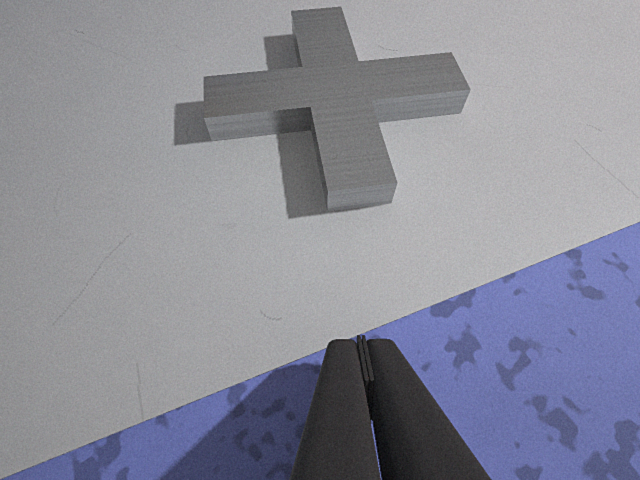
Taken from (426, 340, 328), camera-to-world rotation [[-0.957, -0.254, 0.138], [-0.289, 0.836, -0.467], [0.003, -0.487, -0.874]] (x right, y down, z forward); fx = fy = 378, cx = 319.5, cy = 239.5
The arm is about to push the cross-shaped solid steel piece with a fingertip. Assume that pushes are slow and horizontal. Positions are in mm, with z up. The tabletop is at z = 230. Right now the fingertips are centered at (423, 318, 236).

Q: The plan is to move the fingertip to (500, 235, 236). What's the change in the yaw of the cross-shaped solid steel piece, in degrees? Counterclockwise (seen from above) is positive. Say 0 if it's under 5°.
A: -29

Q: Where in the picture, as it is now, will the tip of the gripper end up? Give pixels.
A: (210, 73)

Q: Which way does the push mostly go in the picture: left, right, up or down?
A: up

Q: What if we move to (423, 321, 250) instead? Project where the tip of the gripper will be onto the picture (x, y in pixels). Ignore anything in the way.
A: (362, 356)

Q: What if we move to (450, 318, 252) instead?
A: (241, 300)

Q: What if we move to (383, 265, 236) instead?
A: (536, 217)
